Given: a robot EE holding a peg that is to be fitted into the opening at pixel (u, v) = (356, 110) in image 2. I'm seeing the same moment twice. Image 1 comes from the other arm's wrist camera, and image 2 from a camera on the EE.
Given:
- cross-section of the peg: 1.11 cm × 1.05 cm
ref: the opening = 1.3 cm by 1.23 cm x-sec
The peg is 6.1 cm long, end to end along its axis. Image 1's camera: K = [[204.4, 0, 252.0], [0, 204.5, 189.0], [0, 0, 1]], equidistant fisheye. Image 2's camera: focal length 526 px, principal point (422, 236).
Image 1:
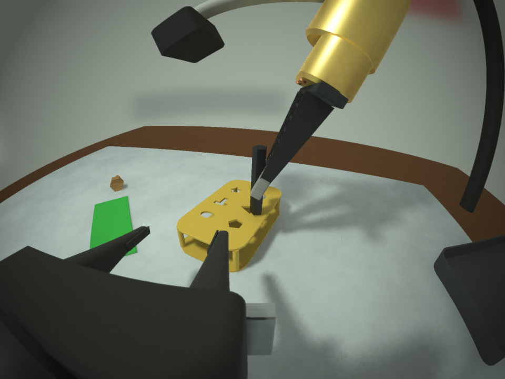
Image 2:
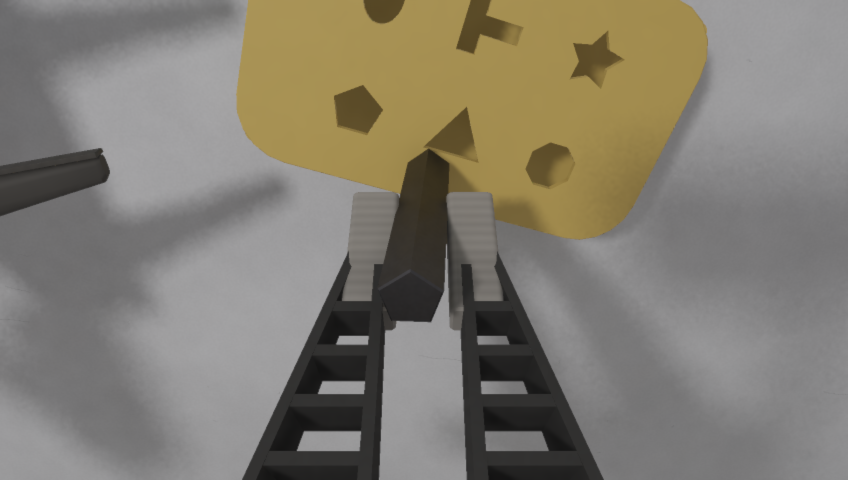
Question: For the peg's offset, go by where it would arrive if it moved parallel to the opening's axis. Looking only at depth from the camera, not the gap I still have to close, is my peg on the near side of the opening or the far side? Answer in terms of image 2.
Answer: It's on the far side.
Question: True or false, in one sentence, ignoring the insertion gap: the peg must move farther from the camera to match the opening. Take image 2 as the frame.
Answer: False, it must not move farther from the camera.
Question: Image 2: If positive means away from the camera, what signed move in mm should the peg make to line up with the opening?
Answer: -11.4 mm
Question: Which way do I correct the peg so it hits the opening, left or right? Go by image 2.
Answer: left
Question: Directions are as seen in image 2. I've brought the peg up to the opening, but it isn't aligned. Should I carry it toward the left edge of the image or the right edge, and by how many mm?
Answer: The left edge, 20.9 mm
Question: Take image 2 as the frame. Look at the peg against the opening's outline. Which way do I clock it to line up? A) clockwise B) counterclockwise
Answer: A
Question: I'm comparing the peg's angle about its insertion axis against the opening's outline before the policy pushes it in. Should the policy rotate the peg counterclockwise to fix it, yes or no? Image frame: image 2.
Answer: No.
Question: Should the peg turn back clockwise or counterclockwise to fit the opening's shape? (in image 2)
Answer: clockwise
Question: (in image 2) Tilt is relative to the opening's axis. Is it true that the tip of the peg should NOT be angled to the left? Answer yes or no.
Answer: no
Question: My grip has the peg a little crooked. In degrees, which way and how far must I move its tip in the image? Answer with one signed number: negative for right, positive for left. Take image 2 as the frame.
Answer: 3°
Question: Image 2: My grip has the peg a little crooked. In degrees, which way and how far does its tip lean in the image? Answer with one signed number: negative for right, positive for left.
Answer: -3°
